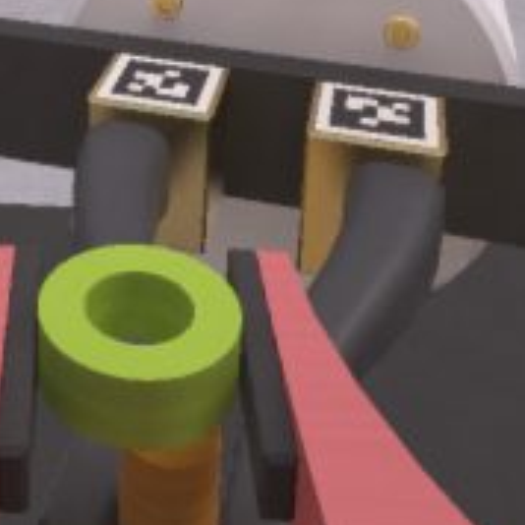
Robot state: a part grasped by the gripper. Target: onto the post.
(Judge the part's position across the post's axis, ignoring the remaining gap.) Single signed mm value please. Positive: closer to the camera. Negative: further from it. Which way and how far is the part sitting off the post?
1.0
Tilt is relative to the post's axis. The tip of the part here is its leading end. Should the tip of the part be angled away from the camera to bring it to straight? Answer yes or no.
yes
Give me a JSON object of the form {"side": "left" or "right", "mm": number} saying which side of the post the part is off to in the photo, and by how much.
{"side": "left", "mm": 2.8}
